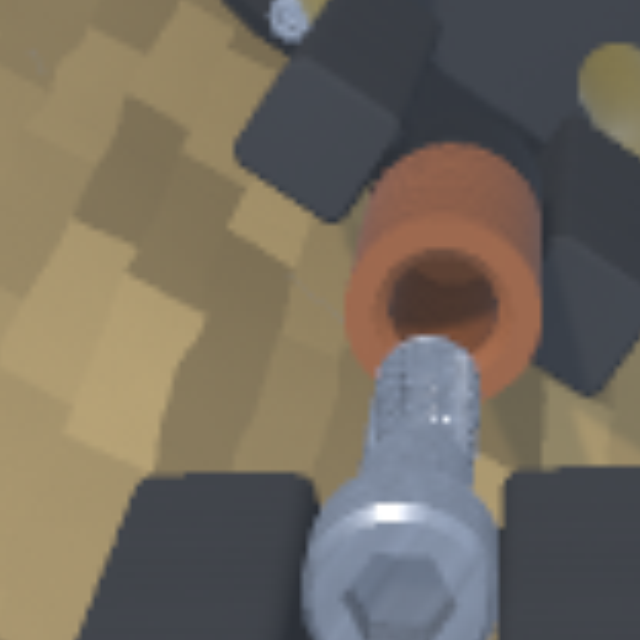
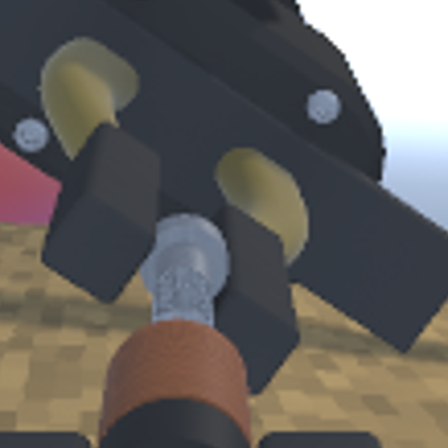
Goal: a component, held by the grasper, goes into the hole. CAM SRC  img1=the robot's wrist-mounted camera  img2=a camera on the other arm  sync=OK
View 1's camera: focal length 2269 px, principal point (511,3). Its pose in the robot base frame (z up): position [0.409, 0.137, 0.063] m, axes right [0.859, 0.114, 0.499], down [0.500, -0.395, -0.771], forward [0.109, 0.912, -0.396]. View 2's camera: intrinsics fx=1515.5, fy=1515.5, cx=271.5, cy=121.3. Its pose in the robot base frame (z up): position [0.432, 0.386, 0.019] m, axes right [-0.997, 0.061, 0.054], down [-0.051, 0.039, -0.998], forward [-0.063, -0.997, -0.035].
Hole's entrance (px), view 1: (442,314)
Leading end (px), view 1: (429,382)
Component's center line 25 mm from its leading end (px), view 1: (399,600)
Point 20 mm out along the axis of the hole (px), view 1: (426,455)
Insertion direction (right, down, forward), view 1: [0.01, -0.24, 0.97]
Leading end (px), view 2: (181,339)
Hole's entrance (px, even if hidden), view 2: (176,385)
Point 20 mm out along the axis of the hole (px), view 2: (178,304)
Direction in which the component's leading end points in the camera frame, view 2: [0.05, 0.23, -0.97]
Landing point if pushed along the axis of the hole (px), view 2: (180,386)
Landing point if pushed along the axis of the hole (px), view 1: (438,312)
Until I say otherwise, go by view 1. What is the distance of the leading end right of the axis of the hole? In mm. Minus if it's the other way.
-0.3
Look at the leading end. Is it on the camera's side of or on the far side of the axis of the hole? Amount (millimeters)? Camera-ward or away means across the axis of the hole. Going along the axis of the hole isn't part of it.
Camera's side, 0.1 mm
